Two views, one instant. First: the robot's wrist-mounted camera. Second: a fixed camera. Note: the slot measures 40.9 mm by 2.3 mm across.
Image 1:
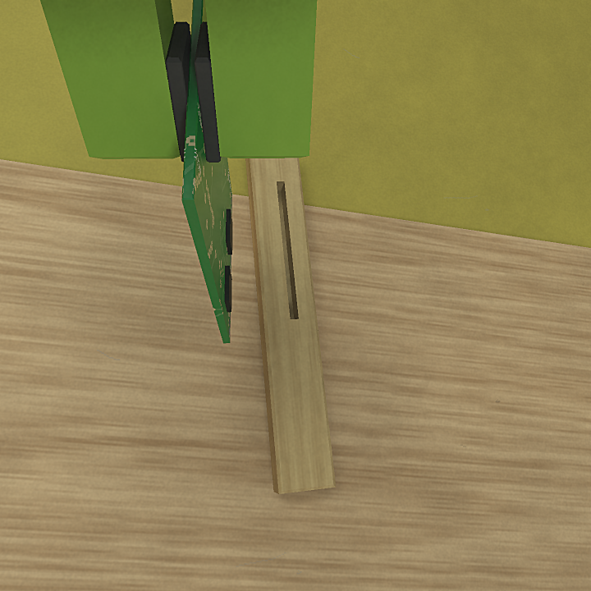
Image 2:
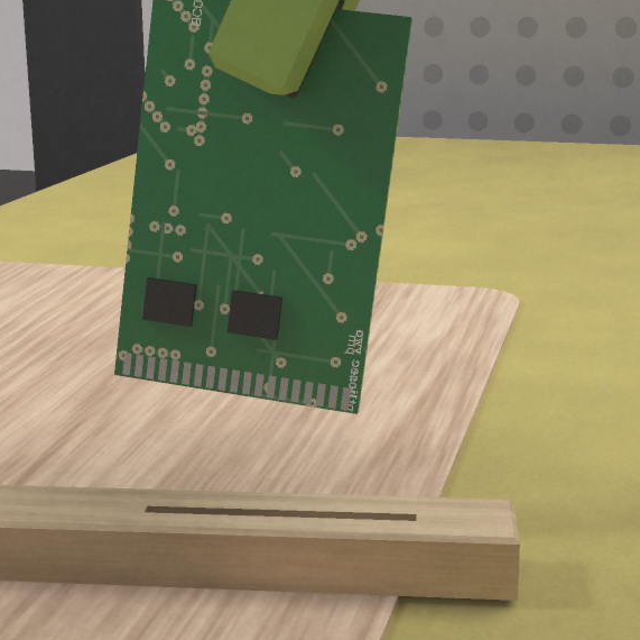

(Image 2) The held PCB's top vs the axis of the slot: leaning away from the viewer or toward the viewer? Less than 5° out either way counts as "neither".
Away

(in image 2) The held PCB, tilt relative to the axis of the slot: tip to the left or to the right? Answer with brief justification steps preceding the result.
Tip at (234, 393)
30 mm back along its center line: (257, 208)
If it were straight, that would be at (229, 210)
The difference has a component of 27.4 px to the right
At about 6.42 px/mm, that's 27.4 / 6.42 = 4.3 mm
Its top leans asin(4.3 / 30) = 8° that way, so its tip points to the left
Final answer: Left

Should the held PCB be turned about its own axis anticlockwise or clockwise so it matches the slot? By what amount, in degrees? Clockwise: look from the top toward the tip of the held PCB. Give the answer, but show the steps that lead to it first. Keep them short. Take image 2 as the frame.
Across its tip, its midline runs from (116, 374) to (357, 413)
Matched to the slot, that would run from (113, 376) to (358, 411)
So it's rolled about 5° clockwise
Final answer: 5° anticlockwise

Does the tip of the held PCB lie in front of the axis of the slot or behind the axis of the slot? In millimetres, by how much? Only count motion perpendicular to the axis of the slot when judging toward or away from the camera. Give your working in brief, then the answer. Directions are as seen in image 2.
Image 2: tip at (234, 393), slot at (279, 513)
Image 1: tip at (228, 265), slot at (287, 247)
Let g be the gap along the axis, d the offset away from image 2's camera, and s the offset to the right in image 2
s ≈ -6.5 mm
In image 2 it looks 19.2 mm out along the axis: 0.91 g + 0.42 d + 0.01 s = 19.2
In image 1 it looks -11.3 mm across the axis (right is positive): -0.8 d - 0.6 s = -11.3
Solving: g = 12.4 mm, d = 19.0 mm
Final answer: 19.0 mm behind
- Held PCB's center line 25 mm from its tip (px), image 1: (218, 212)
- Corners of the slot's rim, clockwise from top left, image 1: (276, 181), (284, 181), (298, 319), (290, 319)
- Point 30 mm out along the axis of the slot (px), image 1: (309, 201)
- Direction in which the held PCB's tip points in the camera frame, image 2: [-0.12, 0.98, 0.18]
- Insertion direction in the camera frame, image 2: [0.03, 0.96, 0.29]
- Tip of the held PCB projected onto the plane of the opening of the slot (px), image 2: (236, 465)
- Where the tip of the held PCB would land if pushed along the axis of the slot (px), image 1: (225, 280)
